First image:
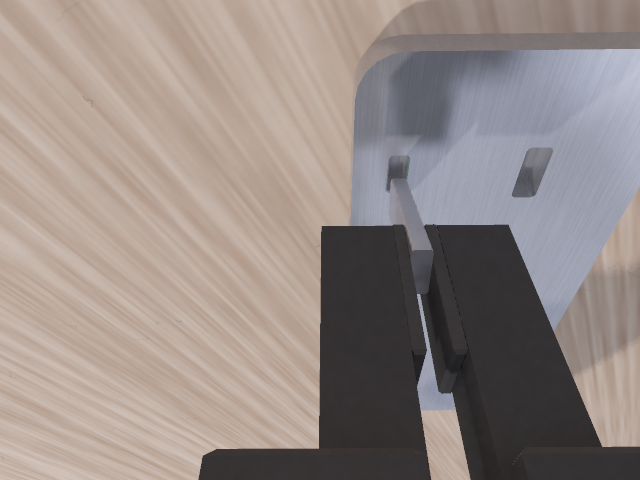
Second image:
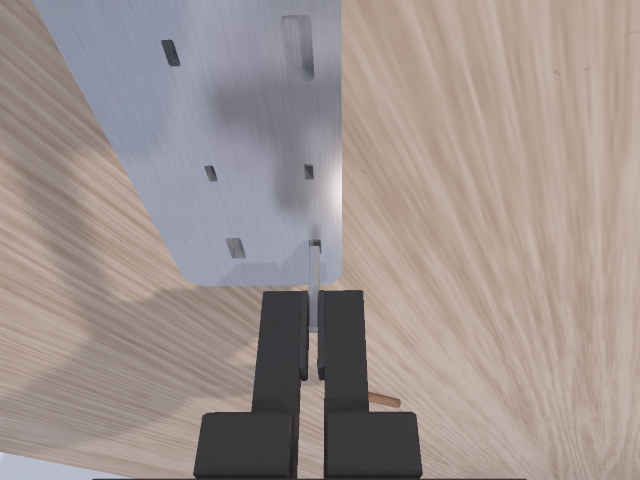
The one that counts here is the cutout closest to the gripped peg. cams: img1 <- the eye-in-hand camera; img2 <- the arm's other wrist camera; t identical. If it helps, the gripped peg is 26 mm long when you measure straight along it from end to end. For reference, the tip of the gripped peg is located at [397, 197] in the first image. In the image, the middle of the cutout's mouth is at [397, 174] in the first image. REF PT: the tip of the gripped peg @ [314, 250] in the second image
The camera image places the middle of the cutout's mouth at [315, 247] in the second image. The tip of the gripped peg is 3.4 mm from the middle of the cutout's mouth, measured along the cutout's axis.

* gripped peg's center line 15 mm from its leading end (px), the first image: [409, 235]
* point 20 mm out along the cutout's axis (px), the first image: [410, 245]
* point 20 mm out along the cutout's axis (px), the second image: [314, 300]
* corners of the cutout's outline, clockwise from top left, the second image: [309, 239], [320, 239], [321, 254], [310, 254]
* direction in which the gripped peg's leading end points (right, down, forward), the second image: [0.00, -0.92, 0.38]
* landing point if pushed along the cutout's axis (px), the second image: [315, 242]
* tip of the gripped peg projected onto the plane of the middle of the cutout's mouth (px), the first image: [395, 187]

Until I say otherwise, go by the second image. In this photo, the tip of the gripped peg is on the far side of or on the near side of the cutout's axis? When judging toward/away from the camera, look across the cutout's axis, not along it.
near side

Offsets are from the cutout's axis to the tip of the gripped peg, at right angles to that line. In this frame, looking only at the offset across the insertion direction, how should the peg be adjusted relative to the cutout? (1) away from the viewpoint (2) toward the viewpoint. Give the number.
1

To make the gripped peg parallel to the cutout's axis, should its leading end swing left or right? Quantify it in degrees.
1° right

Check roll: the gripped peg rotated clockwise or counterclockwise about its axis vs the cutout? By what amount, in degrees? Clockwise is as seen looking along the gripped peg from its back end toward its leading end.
0°

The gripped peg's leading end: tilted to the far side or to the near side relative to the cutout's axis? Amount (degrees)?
13° to the near side
